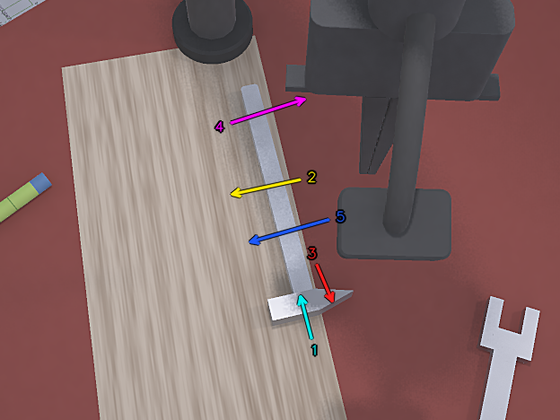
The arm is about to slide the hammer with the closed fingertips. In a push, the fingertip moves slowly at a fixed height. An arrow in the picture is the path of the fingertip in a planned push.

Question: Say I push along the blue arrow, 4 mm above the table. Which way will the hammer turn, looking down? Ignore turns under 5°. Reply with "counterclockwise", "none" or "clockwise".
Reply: counterclockwise

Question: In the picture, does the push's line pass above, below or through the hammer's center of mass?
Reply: Above it

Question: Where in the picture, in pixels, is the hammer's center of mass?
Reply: (298, 284)

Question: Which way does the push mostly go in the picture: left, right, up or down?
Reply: left
